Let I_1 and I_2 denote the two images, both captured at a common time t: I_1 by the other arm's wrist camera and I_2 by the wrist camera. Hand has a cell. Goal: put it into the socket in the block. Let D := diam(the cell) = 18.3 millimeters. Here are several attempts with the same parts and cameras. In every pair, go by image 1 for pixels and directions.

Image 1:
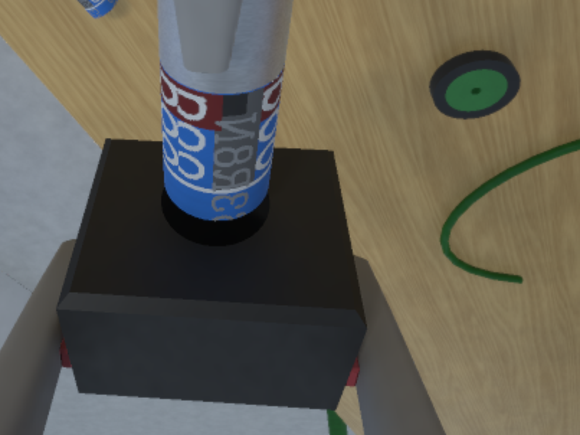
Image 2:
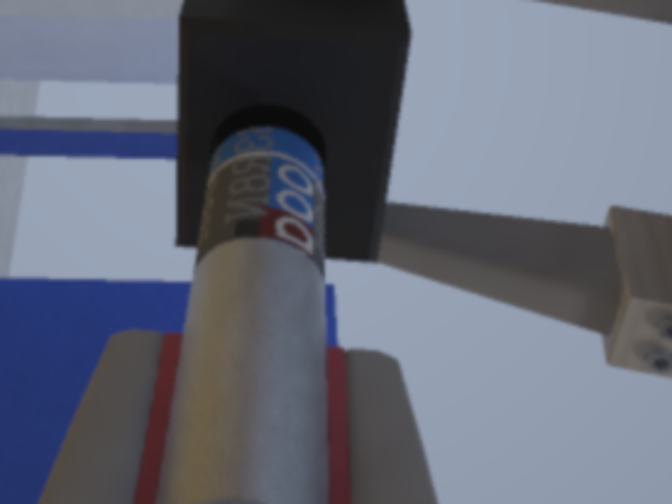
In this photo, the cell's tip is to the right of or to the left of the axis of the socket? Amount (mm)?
0.0 mm
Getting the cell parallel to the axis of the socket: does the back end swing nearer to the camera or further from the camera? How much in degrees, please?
0 deg
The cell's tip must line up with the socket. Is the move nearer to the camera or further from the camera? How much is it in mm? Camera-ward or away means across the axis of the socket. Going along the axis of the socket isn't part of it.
0.0 mm
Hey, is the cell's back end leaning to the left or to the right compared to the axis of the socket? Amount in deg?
0 deg
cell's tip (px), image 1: (216, 178)
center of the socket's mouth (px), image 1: (215, 199)
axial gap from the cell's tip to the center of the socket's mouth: 5.5 mm

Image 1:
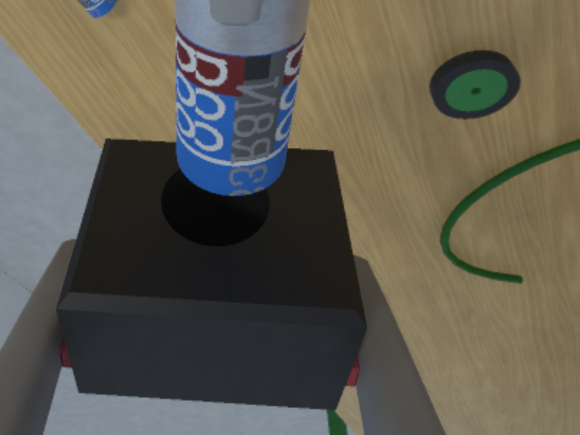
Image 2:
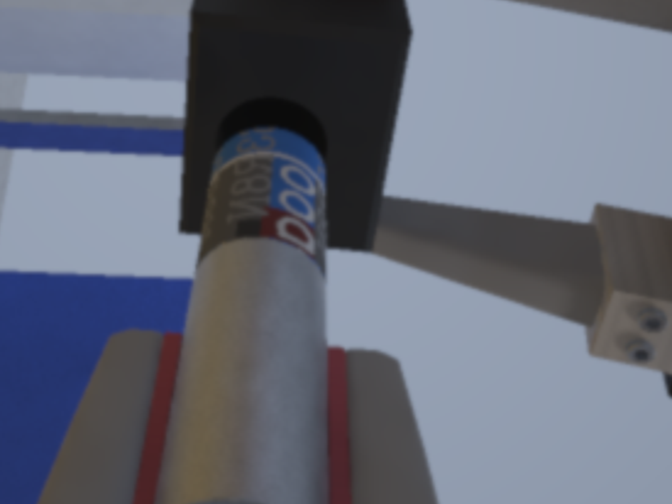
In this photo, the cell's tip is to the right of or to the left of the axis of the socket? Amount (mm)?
right, 2.2 mm
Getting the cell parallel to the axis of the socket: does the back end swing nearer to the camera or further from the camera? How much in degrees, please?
0 deg
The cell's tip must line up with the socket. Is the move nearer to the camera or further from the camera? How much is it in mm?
nearer, 0.2 mm
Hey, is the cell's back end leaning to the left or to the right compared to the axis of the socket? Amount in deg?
0 deg
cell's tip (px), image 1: (230, 154)
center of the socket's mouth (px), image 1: (215, 199)
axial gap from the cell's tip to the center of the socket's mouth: 11.5 mm

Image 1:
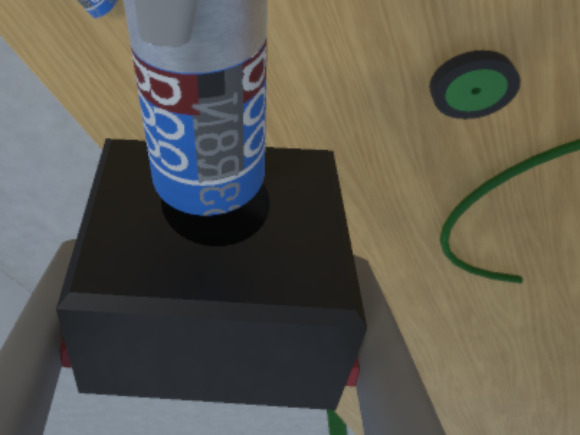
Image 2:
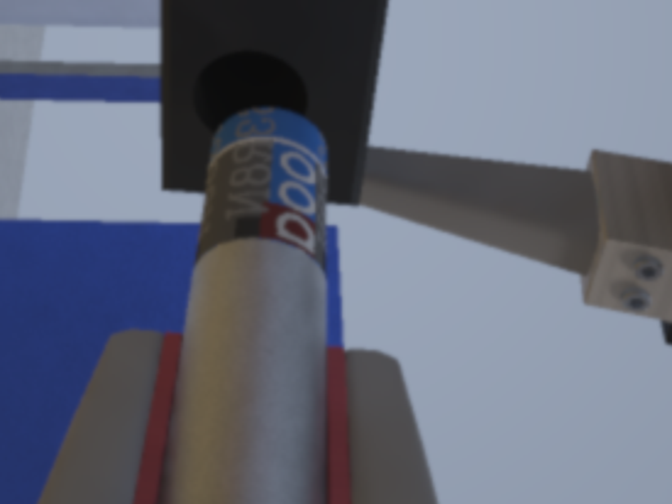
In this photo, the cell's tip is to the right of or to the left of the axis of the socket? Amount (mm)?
left, 1.4 mm
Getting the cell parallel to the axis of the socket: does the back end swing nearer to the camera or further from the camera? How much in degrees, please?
0 deg
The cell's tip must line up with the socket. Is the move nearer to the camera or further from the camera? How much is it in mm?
further, 3.9 mm
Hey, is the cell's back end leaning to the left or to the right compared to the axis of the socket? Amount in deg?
left, 4 deg
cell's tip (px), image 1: (208, 170)
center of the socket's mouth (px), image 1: (215, 199)
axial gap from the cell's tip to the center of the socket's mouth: 11.7 mm

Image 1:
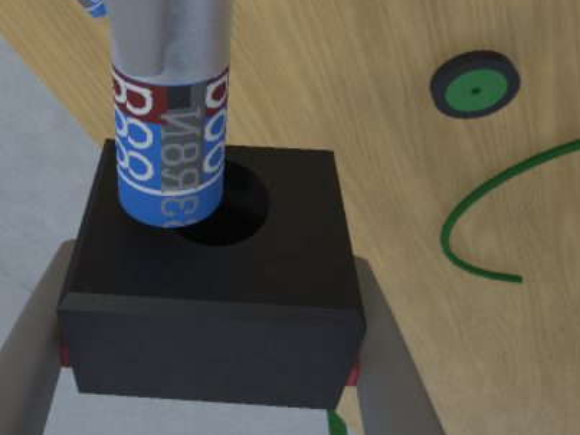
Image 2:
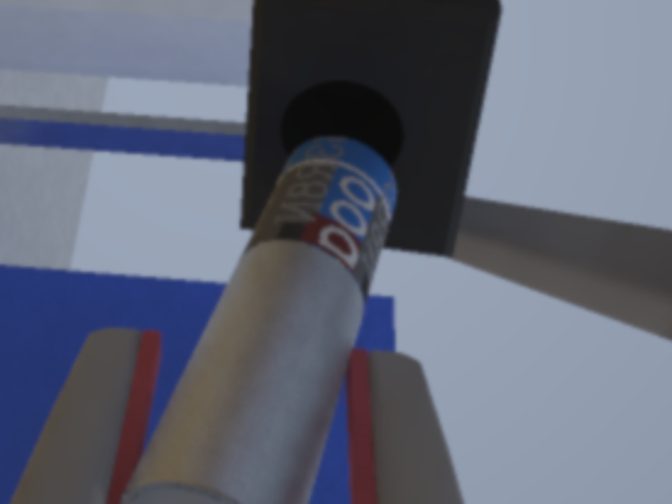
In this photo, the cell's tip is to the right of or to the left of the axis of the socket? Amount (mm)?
left, 8.0 mm
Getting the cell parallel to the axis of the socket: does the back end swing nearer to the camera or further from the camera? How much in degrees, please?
nearer, 9 deg
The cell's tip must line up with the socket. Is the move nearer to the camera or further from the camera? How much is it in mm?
further, 0.2 mm
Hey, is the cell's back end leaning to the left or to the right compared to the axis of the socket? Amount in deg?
right, 1 deg
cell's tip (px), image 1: (170, 191)
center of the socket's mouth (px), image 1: (215, 199)
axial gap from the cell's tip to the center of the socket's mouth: 2.3 mm
